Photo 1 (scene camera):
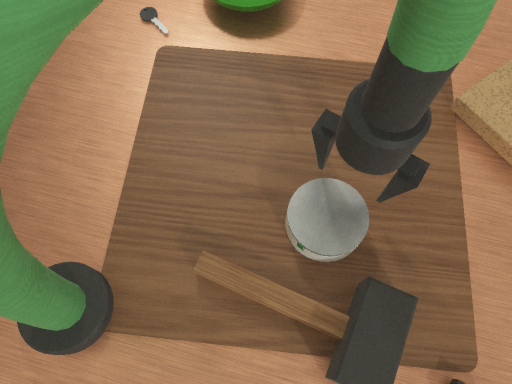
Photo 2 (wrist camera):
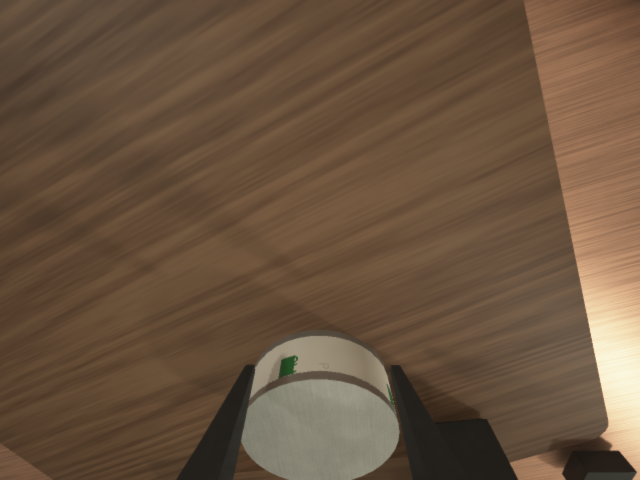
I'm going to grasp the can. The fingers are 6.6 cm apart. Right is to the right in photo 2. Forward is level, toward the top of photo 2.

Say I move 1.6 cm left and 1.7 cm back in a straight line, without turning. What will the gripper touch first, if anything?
The can
